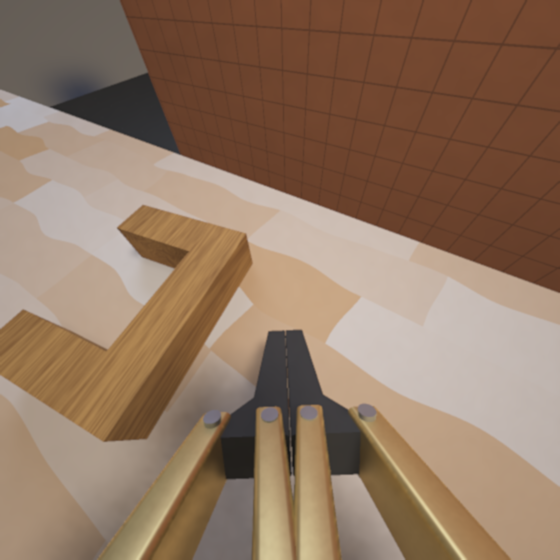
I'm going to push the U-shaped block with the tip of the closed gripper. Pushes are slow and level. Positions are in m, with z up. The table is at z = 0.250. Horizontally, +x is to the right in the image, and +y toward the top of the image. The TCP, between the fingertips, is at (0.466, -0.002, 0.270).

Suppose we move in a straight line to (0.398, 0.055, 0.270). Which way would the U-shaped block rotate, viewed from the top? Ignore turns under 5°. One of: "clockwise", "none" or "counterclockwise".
counterclockwise

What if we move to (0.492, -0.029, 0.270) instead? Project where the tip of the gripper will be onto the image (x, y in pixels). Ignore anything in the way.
(345, 399)

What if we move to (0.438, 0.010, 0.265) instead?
(237, 325)

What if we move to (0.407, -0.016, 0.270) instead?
(168, 370)
